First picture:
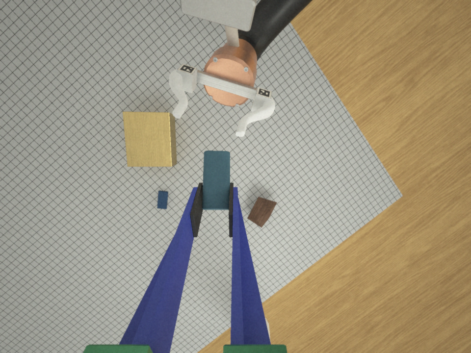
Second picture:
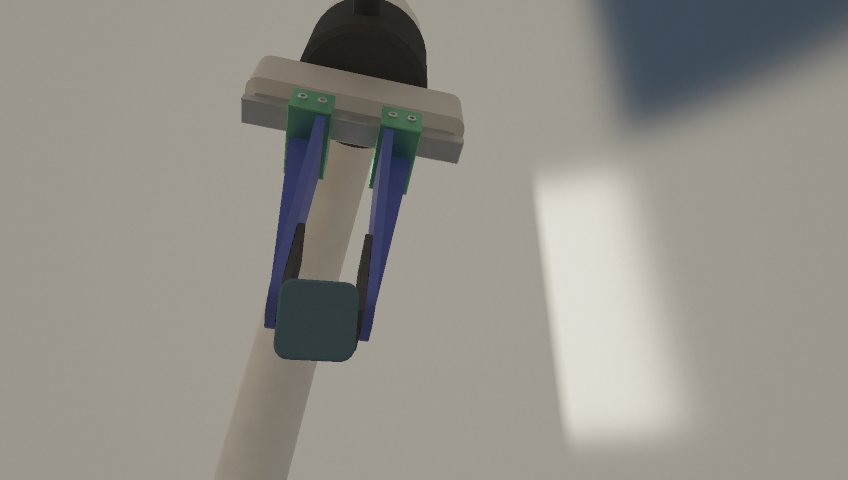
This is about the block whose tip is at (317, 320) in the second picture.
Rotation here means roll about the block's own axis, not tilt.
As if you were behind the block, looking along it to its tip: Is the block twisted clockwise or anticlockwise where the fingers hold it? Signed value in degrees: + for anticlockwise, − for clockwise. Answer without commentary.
-4
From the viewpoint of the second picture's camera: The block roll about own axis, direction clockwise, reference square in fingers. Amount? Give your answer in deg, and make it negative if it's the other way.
-4
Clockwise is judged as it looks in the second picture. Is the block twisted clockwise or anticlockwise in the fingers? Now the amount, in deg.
anticlockwise, 4 degrees
